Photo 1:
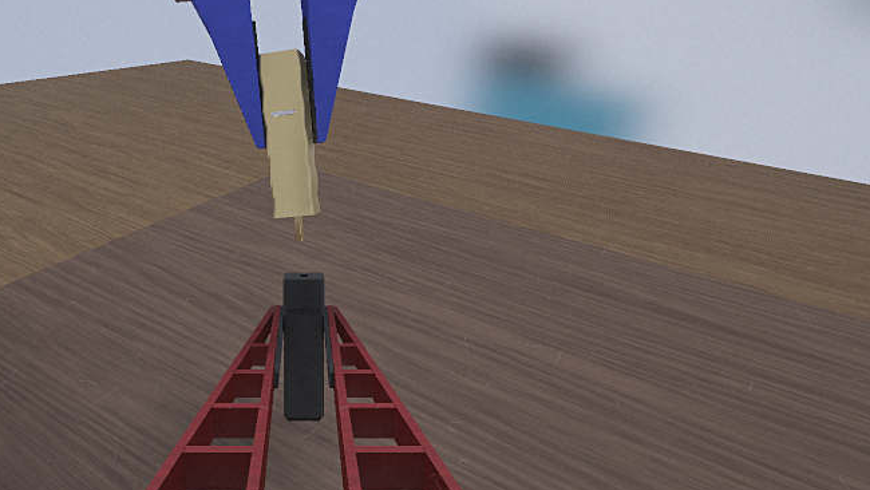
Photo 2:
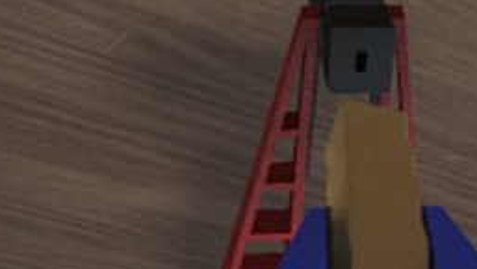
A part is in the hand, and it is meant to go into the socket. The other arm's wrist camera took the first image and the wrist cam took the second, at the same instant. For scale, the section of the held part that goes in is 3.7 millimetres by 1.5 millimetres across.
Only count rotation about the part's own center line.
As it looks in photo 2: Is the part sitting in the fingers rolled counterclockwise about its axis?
no

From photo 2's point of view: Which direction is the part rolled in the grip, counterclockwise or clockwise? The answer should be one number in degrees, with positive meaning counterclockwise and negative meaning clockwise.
-16

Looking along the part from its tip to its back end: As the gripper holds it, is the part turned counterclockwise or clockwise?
counterclockwise

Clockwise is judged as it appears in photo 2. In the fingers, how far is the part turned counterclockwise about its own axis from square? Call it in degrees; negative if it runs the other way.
-16
